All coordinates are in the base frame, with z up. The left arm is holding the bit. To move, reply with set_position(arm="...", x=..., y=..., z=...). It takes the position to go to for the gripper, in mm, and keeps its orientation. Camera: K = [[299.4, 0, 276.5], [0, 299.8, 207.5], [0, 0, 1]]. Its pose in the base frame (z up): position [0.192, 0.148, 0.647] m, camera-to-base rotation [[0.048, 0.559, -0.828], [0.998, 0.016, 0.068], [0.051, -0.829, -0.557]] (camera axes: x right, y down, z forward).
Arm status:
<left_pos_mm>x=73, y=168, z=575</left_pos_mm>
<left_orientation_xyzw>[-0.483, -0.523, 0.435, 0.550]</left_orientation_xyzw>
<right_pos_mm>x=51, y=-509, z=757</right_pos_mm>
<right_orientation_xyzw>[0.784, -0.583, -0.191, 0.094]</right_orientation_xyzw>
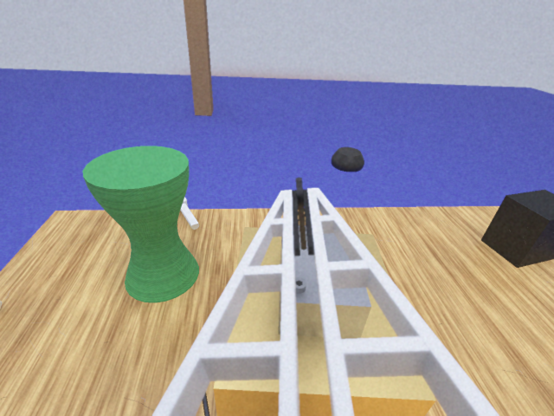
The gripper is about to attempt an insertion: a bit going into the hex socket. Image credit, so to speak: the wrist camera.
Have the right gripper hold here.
set_position(arm="right", x=51, y=-509, z=757)

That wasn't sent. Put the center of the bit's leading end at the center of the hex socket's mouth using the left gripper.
set_position(arm="left", x=73, y=168, z=550)
